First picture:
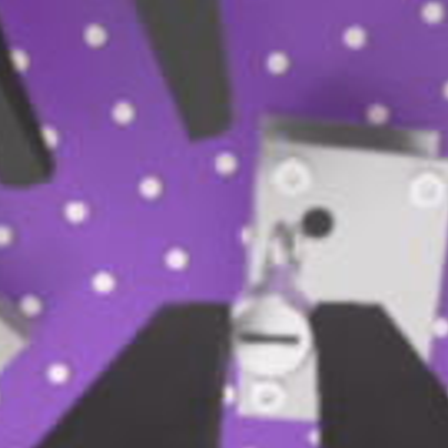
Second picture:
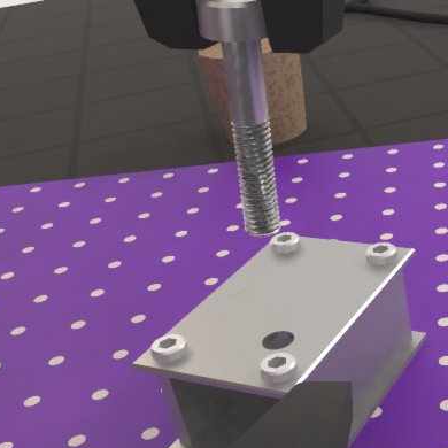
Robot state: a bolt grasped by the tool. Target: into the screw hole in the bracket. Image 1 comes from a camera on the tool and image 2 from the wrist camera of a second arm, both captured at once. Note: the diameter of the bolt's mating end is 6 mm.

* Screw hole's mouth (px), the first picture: (317, 223)
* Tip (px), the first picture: (287, 235)
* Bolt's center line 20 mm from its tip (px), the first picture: (279, 284)
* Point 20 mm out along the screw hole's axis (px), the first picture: (325, 258)
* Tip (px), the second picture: (263, 229)
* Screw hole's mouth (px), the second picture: (278, 340)
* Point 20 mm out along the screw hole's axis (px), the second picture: (255, 249)
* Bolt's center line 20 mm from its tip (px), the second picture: (249, 114)
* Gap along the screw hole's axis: 27.8 mm
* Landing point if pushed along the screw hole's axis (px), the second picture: (295, 363)
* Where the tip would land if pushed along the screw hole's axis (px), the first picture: (280, 189)
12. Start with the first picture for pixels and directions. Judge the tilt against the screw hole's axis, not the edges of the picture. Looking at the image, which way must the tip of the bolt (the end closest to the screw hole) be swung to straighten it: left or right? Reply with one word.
left
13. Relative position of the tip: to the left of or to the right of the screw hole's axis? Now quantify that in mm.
5.4 mm left
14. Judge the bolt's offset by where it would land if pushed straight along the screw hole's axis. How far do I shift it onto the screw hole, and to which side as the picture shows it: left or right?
5.4 mm to the right
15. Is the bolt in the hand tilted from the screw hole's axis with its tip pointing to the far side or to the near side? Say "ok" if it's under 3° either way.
ok
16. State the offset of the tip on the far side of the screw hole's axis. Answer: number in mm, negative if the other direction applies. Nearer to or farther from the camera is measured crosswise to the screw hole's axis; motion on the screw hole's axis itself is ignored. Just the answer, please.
-7.7
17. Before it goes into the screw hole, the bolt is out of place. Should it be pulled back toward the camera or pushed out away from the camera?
Pushed out
